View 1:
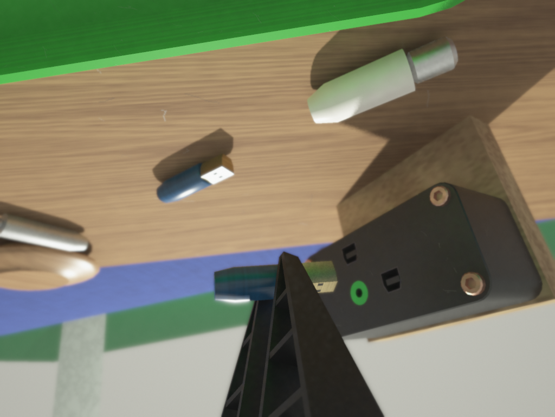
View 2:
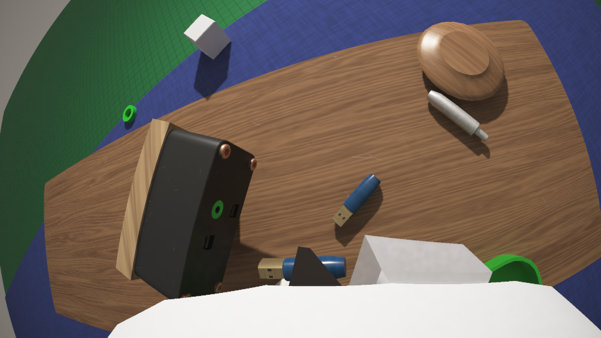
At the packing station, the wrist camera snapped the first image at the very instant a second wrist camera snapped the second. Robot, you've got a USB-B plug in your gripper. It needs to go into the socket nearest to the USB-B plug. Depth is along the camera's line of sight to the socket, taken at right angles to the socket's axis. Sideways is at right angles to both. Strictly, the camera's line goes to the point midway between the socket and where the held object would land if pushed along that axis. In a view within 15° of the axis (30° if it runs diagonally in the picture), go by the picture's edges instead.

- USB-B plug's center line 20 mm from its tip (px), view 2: (303, 269)
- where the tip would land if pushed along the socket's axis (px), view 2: (207, 245)

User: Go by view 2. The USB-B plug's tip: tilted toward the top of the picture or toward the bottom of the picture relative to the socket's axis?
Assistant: down

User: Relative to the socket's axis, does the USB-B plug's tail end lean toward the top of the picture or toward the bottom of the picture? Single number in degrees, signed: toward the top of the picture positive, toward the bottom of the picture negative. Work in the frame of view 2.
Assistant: 20
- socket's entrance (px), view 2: (208, 242)
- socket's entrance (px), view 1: (391, 280)
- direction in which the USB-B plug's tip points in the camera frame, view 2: [-0.97, 0.12, 0.23]

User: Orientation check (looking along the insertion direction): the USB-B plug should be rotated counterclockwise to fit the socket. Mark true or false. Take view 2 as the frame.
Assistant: False

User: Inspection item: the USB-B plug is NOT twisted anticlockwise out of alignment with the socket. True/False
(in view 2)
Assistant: False
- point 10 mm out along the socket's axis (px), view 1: (373, 279)
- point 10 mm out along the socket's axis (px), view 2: (224, 250)
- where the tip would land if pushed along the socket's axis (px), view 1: (394, 279)
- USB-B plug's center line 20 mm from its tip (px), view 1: (273, 281)
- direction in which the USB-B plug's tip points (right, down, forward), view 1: [0.97, -0.03, 0.24]
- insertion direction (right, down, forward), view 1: [0.83, 0.12, 0.54]
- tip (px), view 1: (332, 277)
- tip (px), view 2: (261, 269)
